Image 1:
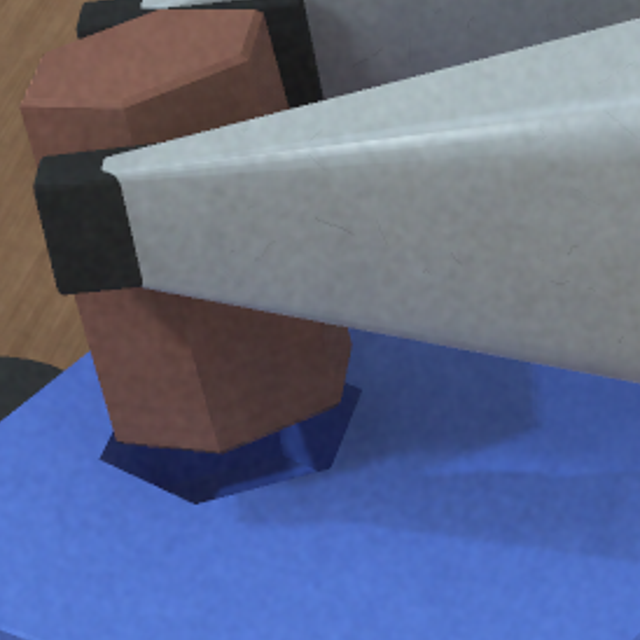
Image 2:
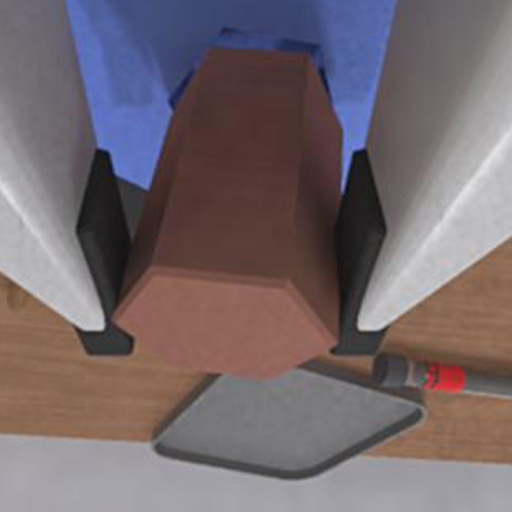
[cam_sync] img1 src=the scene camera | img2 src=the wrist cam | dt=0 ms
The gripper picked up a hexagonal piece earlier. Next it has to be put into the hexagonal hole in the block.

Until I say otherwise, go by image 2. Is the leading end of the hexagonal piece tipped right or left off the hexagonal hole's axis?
right
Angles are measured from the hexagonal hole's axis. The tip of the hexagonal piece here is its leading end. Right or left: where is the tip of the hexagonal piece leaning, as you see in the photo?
right
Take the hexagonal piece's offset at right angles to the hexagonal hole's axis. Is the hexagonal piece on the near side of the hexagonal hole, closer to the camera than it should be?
Yes
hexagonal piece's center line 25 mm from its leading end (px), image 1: (193, 242)
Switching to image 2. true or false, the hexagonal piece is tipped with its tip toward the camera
true
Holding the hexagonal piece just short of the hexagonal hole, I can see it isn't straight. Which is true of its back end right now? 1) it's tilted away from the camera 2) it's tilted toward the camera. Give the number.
1
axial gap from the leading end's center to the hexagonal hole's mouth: 4.5 mm
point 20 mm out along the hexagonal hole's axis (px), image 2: (258, 168)
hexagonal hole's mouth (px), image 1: (231, 424)
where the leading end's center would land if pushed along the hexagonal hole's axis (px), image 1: (241, 424)
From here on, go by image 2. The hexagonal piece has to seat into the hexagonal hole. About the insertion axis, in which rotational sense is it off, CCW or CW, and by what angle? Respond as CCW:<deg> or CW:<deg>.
CCW:10
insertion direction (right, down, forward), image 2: [-0.01, -0.79, 0.61]
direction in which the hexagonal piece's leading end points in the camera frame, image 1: [0.27, 0.92, 0.28]
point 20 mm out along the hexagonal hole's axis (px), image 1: (211, 307)
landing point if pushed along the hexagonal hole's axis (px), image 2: (255, 108)
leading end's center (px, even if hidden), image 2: (256, 119)
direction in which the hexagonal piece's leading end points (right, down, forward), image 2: [0.13, -0.85, 0.50]
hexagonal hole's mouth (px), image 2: (254, 115)
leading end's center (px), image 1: (237, 398)
